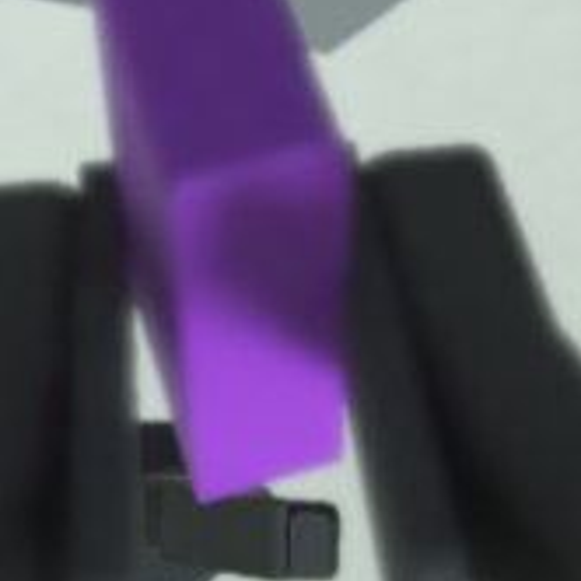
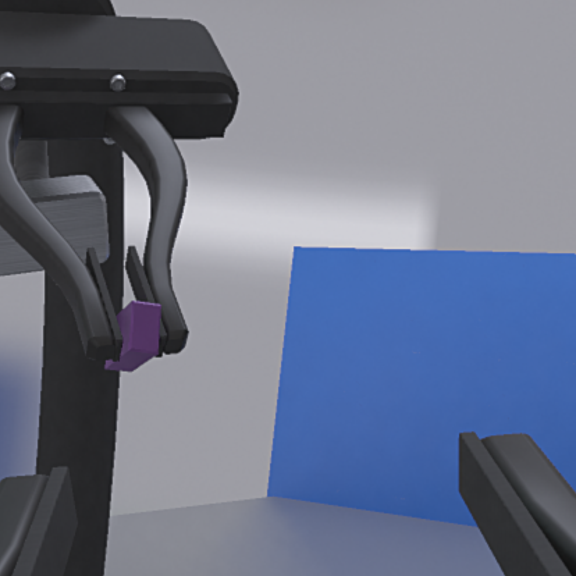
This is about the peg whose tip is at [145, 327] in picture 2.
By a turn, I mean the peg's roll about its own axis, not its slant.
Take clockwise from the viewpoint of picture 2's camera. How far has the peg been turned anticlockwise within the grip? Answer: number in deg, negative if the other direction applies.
-12
